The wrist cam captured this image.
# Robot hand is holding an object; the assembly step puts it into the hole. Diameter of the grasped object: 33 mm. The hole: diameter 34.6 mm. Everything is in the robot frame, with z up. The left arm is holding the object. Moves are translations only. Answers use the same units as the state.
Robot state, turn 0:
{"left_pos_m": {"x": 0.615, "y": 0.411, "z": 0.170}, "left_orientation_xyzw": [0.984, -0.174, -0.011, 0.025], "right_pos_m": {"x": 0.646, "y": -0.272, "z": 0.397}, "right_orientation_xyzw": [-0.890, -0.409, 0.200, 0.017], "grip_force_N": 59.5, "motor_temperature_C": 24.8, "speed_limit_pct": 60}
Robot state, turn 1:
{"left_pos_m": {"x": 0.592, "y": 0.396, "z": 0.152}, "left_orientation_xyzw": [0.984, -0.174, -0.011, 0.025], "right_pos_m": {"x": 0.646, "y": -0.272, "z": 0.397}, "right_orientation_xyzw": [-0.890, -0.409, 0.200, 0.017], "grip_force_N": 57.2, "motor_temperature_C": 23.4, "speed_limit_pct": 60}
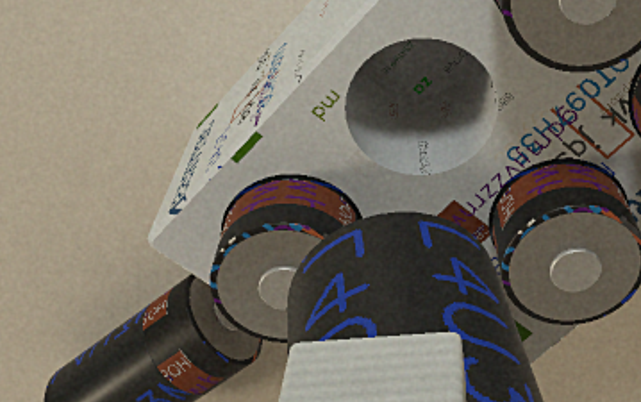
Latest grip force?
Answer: 57.2 N
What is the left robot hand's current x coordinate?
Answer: 0.592
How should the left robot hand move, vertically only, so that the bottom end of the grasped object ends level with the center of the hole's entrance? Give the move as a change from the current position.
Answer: {"x": 0.000, "y": 0.000, "z": -0.064}
